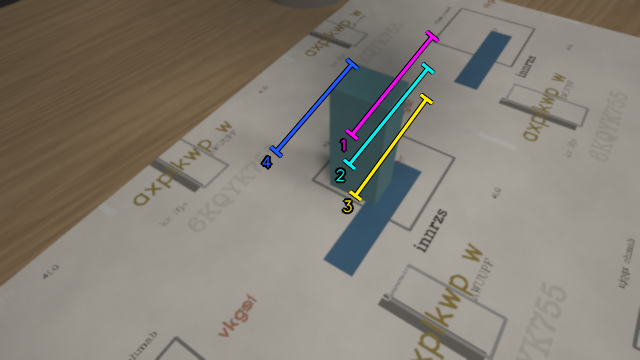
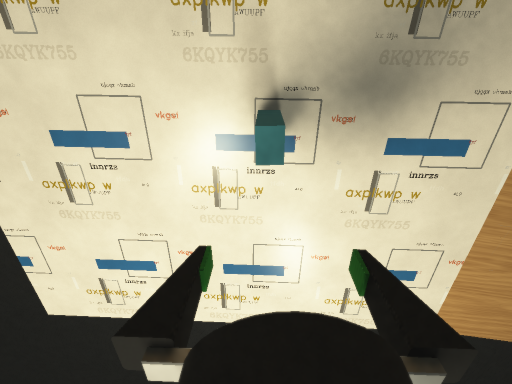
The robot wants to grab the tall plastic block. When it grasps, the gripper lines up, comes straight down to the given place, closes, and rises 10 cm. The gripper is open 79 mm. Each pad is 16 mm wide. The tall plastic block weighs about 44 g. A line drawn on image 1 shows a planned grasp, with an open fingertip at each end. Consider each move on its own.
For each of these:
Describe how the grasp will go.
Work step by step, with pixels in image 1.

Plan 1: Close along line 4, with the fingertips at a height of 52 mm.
Open fingertips: (276, 151) and (352, 64)
Way in: clear.
Between the pads: nothing. They close 5 mm to the side of it.
Answer: The fingers miss it, and close on air.

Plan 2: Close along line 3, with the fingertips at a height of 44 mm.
Open fingertips: (355, 195) and (426, 99)
Way in: clear.
The fingers overlap it by 29 mm from their tips.
Width at the pads: 21 mm
Once gripped, the pads press on it head-on.
Weight: about 44 g
Center of mass: (364, 140), 14 mm horizontally from the middle of where it's gripped
The pads can hold that.
Answer: It's held firmly, and lifts cleanly.

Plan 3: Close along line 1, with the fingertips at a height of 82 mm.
Open fingertips: (352, 134) and (432, 36)
Way in: clear.
Between the pads: nothing. They close 8 mm short of it.
Answer: The fingers miss it, and close on air.
